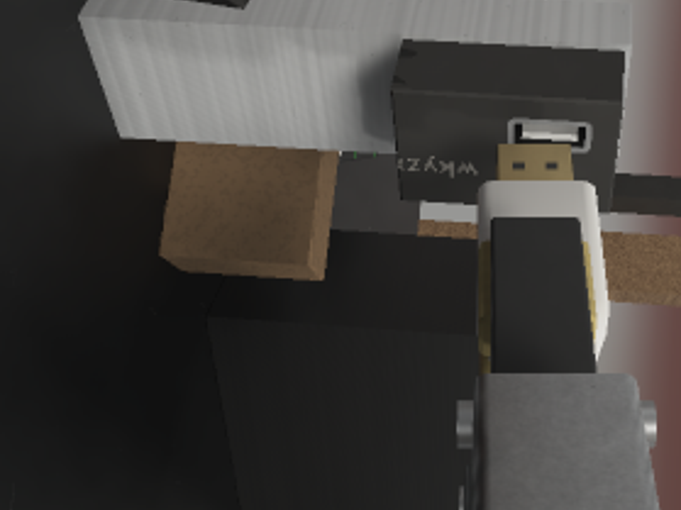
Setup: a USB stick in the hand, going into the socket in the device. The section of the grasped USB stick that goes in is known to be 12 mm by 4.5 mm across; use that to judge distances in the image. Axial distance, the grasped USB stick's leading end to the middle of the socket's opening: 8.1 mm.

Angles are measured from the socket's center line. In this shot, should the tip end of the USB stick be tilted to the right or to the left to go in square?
It should be tilted to the right.
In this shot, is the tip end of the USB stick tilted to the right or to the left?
It's tilted to the left.
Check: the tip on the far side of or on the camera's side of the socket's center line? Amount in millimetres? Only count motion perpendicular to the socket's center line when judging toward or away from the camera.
Camera's side, 2.7 mm
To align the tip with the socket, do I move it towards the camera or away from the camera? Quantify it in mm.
Away, 2.7 mm
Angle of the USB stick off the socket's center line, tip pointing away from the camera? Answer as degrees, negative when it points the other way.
3
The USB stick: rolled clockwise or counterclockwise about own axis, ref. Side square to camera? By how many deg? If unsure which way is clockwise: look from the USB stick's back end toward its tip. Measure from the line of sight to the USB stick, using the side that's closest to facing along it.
Clockwise, 5°
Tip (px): (533, 154)
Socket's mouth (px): (549, 135)
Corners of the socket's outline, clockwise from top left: (513, 122), (586, 126), (584, 148), (513, 144)
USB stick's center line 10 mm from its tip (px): (535, 194)
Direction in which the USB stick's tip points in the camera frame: [0.00, -0.72, 0.69]
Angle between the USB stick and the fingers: 0°
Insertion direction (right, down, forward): [0.10, -0.75, 0.65]
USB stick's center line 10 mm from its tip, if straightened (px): (529, 196)
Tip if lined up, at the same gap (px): (546, 167)
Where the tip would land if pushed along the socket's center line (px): (536, 122)
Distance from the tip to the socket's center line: 3.7 mm
